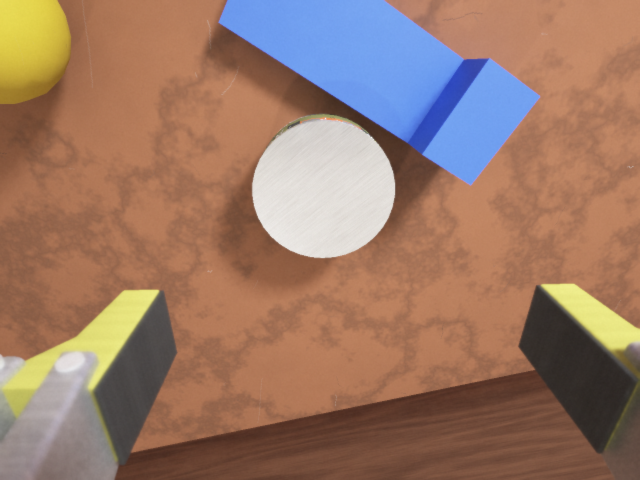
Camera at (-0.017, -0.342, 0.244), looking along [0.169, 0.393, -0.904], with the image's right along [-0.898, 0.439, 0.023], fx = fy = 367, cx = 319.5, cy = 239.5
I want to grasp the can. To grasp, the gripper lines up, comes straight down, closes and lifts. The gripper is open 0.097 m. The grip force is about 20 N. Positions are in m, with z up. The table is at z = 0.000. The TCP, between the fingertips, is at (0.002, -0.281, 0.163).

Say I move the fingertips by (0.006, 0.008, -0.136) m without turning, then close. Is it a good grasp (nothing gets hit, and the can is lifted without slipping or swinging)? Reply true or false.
true

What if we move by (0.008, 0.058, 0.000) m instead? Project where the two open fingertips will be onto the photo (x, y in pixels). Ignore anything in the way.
(254, 454) and (539, 448)

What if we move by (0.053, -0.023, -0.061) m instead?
(84, 237) and (315, 234)
